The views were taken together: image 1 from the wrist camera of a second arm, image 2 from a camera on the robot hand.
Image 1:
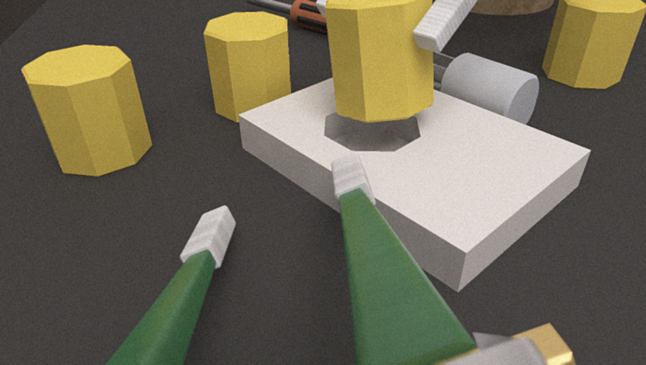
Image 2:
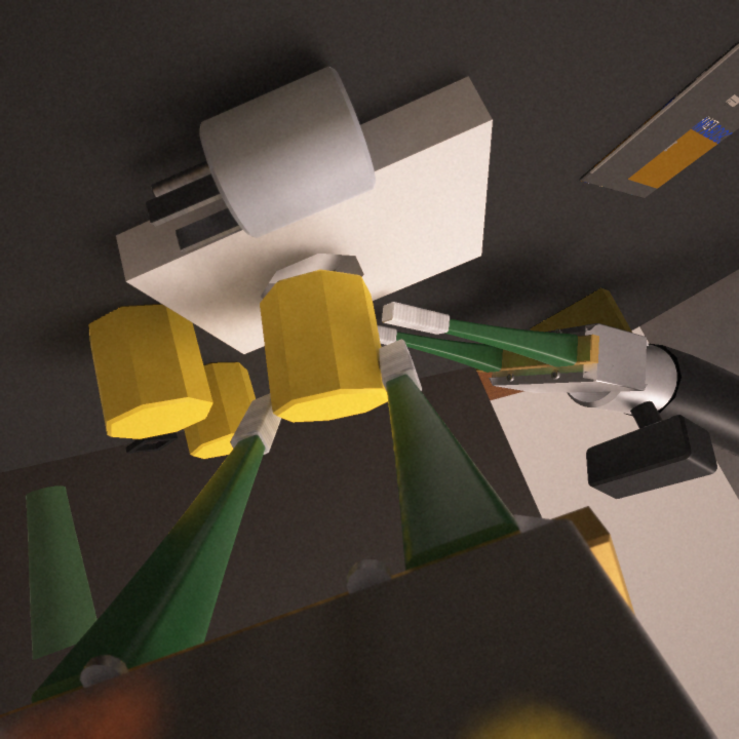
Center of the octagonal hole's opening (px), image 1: (371, 126)
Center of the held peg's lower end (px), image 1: (383, 104)
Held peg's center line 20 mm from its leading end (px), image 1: (380, 54)
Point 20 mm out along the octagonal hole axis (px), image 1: (373, 79)
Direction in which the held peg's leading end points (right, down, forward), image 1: [0.12, 0.87, 0.48]
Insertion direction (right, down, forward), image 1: [0.01, 0.81, 0.59]
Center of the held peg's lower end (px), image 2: (316, 295)
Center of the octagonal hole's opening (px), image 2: (313, 285)
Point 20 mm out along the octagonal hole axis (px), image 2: (330, 332)
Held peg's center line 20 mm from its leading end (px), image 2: (324, 348)
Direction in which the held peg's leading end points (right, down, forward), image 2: [-0.17, -0.95, 0.28]
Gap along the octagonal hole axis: 8 mm
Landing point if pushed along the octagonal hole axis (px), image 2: (309, 277)
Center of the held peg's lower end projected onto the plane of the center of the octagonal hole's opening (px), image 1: (382, 121)
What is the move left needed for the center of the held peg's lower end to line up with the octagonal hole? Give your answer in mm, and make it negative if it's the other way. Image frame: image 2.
-1
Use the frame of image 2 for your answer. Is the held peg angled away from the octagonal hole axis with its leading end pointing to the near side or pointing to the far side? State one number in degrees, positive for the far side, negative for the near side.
-1.1
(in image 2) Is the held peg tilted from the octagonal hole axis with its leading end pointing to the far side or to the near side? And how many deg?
1.1 degrees to the near side
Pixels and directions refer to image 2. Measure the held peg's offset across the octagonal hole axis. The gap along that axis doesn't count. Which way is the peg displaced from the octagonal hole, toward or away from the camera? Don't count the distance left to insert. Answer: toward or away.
toward
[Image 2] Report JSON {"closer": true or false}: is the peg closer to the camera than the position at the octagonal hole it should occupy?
{"closer": true}
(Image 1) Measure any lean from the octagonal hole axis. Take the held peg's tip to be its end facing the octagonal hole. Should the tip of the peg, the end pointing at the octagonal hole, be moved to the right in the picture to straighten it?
No
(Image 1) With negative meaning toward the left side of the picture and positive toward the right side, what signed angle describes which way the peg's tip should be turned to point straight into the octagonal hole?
-7.0°
